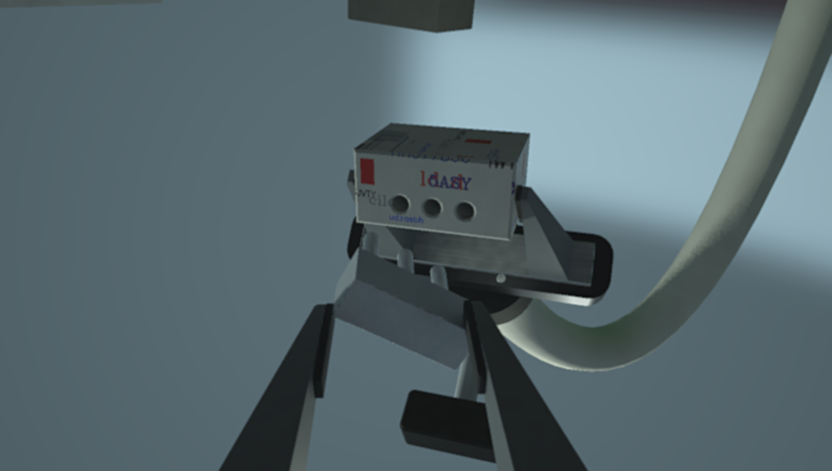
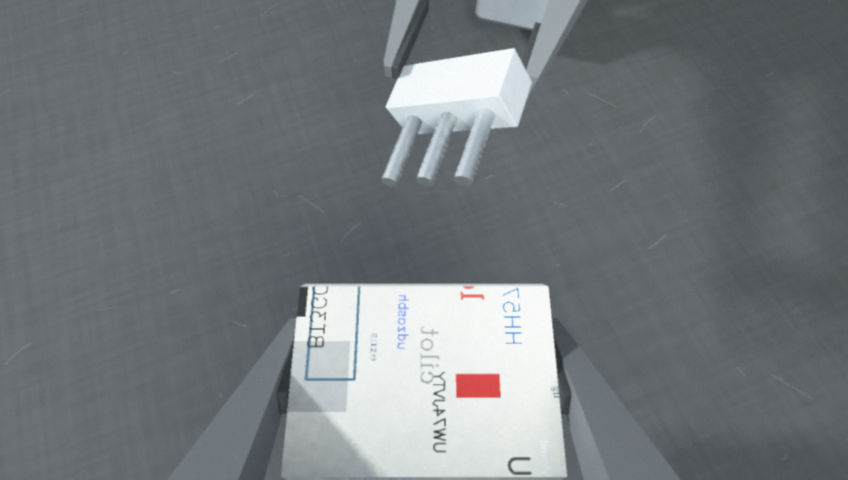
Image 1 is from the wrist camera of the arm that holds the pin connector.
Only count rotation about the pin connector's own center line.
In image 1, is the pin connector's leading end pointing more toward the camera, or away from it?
Away

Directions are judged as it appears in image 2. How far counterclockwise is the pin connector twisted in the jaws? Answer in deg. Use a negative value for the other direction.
30

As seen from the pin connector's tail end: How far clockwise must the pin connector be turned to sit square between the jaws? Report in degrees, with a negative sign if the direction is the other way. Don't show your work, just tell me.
-30

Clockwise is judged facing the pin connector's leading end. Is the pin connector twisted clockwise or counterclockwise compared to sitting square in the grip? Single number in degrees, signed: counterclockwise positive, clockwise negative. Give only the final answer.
30
